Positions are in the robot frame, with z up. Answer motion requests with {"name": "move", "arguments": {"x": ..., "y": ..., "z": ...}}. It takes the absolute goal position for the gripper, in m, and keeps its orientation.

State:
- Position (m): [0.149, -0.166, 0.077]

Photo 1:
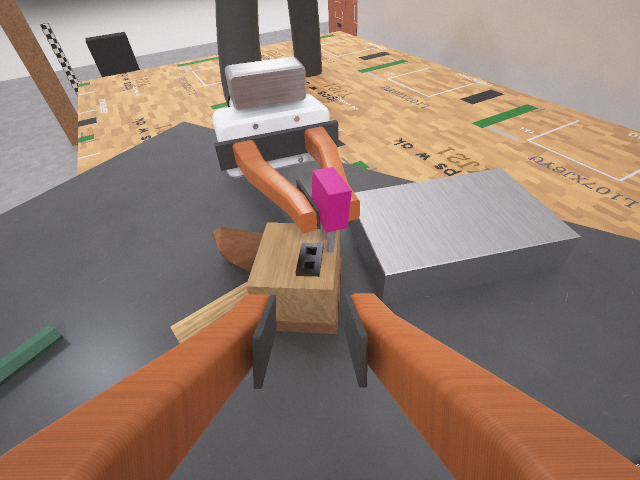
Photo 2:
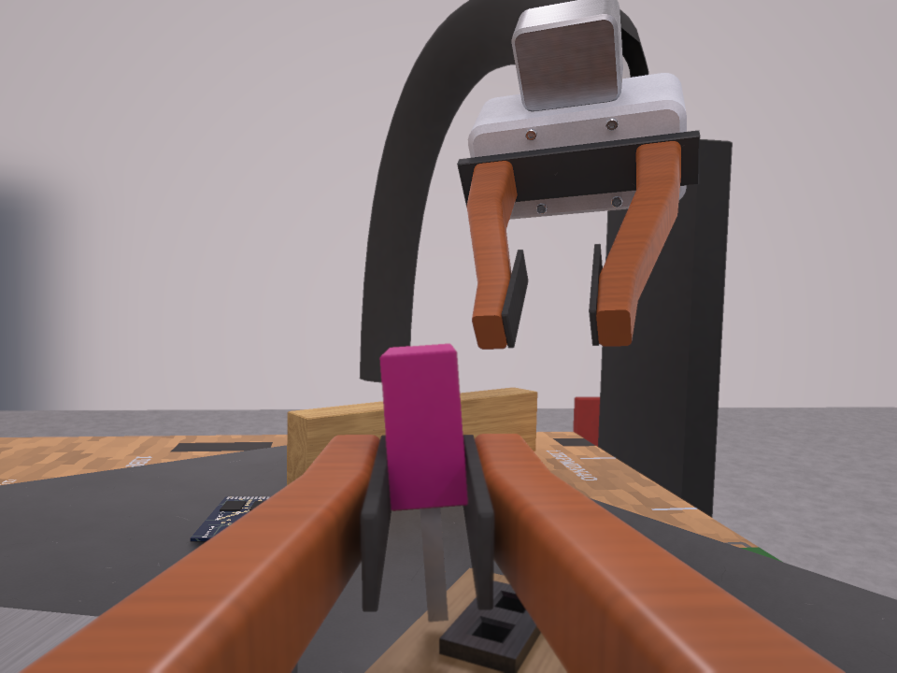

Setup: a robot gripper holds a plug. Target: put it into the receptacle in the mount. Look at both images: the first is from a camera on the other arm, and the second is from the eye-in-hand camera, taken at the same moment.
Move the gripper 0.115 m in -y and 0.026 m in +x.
{"name": "move", "arguments": {"x": 0.175, "y": -0.281, "z": 0.077}}
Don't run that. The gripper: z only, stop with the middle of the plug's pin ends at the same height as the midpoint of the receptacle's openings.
{"name": "move", "arguments": {"x": 0.149, "y": -0.166, "z": 0.073}}
